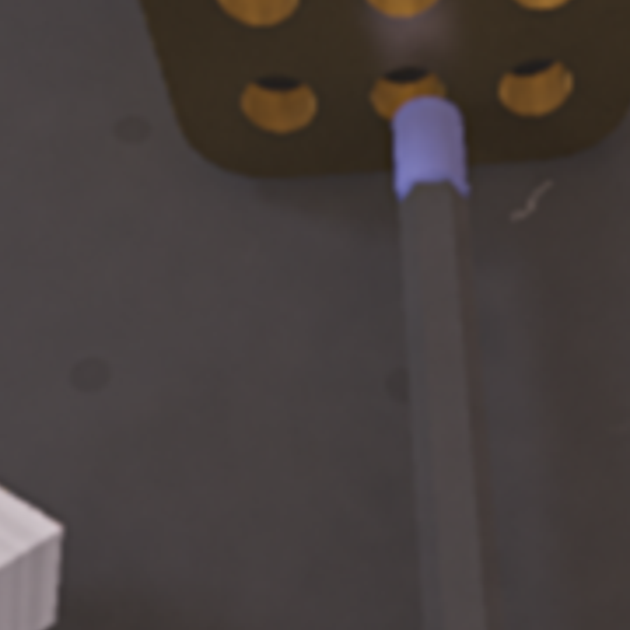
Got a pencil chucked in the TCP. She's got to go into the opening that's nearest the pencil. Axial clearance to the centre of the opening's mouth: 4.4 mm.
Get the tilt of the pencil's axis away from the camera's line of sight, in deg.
45
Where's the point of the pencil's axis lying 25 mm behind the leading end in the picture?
x=438, y=267
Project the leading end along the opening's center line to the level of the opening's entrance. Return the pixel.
x=424, y=94
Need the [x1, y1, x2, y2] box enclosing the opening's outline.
[373, 66, 443, 122]
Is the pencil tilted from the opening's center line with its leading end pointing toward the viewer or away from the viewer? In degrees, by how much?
1° away
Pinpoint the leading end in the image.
x=427, y=118
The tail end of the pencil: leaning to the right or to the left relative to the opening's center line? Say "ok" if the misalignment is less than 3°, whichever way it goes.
ok
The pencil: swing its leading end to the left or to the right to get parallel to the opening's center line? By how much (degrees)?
2° left
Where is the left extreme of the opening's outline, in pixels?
x=373, y=99
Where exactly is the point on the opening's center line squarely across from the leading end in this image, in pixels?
x=411, y=119
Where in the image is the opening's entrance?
x=408, y=95
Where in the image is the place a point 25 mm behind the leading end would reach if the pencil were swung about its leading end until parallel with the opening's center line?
x=444, y=267
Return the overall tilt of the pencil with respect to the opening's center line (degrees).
2
